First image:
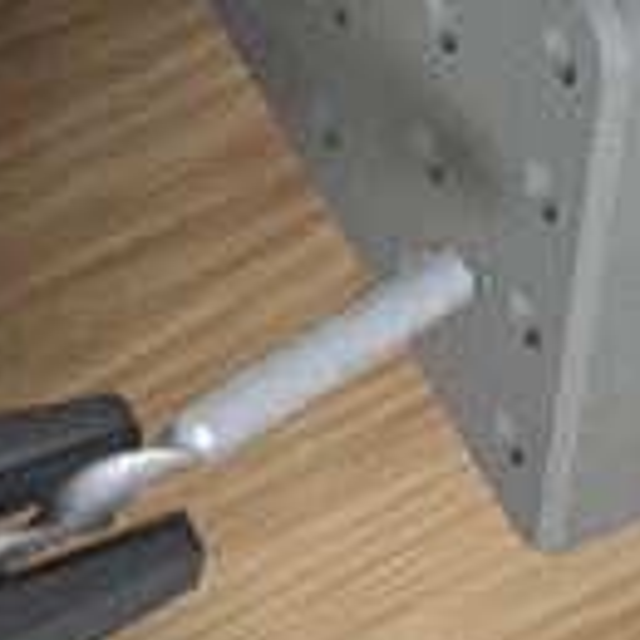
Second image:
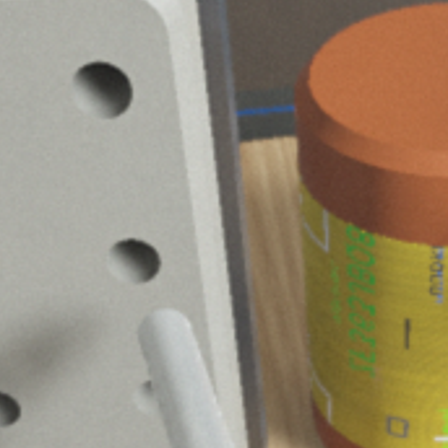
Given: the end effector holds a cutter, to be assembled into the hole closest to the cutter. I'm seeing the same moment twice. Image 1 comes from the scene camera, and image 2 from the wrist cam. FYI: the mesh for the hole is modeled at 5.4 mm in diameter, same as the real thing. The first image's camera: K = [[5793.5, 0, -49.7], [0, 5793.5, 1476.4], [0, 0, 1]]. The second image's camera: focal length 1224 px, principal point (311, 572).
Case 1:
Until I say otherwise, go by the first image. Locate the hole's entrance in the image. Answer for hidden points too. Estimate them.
(541, 189)
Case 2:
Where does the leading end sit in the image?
(458, 269)
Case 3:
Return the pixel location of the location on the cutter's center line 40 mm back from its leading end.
(57, 522)
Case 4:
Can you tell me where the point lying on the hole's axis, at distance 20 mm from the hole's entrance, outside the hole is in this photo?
(313, 280)
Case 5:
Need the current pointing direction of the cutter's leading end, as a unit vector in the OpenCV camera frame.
[0.80, -0.54, 0.26]
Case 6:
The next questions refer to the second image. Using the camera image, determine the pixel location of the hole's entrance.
(133, 261)
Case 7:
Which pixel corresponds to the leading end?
(162, 329)
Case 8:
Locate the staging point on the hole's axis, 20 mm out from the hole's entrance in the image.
(124, 396)
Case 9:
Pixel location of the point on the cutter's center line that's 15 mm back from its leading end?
(194, 425)
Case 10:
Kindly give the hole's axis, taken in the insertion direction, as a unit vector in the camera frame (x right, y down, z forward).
[-0.05, -0.76, 0.65]
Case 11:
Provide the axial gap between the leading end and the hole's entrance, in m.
0.0086 m
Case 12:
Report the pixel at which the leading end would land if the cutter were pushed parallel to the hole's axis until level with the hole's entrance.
(165, 274)
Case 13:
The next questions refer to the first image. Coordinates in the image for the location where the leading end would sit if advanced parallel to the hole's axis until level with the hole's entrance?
(555, 229)
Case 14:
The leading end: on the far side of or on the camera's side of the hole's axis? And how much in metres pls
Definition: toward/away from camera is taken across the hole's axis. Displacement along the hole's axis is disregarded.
Far side, 0.0001 m
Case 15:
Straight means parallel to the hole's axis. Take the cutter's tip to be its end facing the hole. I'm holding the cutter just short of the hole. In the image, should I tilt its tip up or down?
Down
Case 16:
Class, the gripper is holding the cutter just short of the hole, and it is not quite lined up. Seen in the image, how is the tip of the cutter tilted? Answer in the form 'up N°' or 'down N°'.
up 9.3°
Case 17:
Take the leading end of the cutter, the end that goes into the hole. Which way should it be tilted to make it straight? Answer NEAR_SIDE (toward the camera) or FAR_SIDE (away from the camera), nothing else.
NEAR_SIDE
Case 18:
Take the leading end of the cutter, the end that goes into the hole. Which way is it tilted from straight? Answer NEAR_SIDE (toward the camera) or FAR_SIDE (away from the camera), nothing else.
FAR_SIDE
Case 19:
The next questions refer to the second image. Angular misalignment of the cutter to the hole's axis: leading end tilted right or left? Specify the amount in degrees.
Left, 11.7°
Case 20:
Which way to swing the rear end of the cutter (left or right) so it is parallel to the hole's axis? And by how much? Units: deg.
Left, 11.7°
